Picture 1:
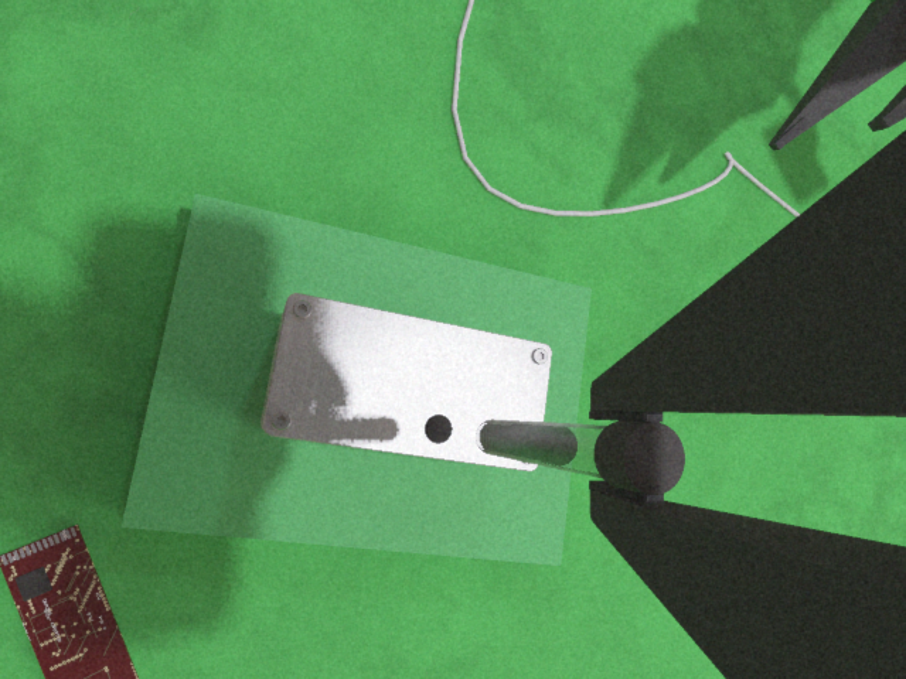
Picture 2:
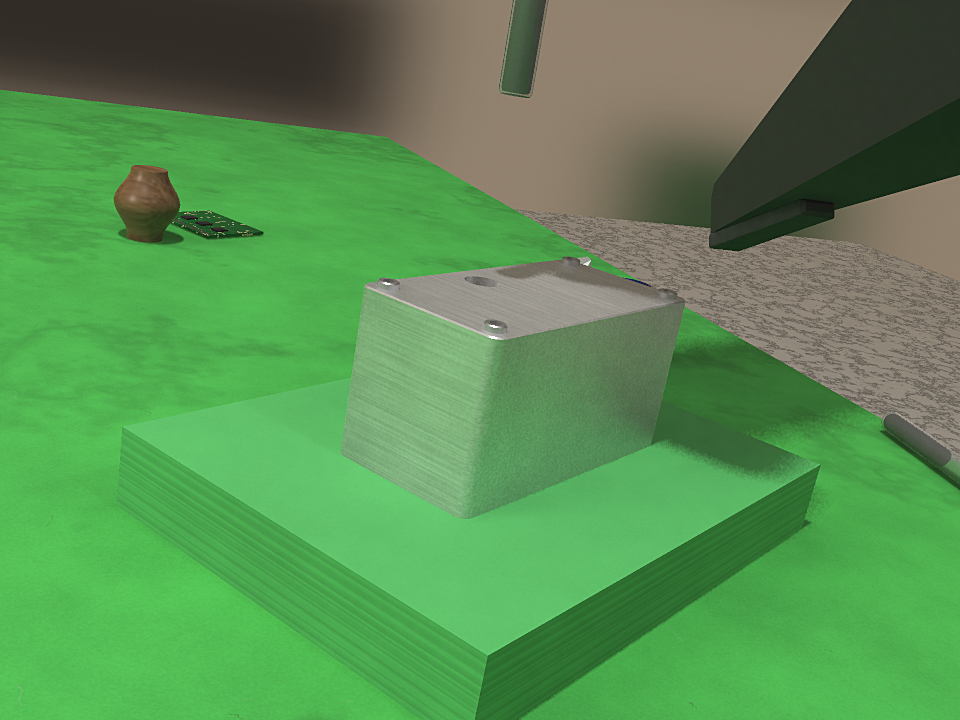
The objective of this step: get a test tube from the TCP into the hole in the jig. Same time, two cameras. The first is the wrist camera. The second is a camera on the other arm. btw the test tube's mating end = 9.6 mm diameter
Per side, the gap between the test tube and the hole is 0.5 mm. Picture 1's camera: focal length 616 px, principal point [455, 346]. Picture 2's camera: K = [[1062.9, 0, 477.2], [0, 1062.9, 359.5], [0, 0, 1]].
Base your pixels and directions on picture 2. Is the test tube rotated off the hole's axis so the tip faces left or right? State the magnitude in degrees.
1° right
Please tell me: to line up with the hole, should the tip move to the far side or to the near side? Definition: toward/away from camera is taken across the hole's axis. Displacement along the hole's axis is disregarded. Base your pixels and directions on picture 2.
near side
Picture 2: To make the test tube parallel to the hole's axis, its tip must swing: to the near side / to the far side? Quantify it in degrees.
0°
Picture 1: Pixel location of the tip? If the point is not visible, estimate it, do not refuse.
[490, 436]
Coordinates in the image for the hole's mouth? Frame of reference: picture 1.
[438, 429]
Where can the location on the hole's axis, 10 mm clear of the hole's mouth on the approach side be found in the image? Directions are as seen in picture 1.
[447, 429]
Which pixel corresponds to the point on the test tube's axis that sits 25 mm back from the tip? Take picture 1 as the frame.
[530, 442]
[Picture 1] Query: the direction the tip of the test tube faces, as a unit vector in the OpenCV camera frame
[-0.31, 0.09, 0.95]
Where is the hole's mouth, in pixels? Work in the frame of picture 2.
[482, 281]
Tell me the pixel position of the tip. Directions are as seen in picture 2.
[514, 95]
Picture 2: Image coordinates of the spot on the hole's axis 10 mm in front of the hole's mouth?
[488, 248]
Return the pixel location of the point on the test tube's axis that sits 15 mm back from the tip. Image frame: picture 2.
[524, 39]
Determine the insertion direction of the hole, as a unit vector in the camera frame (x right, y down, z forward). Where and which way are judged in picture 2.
[-0.17, 0.94, 0.31]
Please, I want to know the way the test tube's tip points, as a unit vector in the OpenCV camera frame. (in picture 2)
[-0.16, 0.94, 0.30]
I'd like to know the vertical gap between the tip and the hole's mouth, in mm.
53.6
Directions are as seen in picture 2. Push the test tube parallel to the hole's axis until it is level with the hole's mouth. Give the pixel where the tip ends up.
[481, 280]
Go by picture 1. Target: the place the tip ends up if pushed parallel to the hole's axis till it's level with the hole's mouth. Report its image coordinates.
[434, 431]
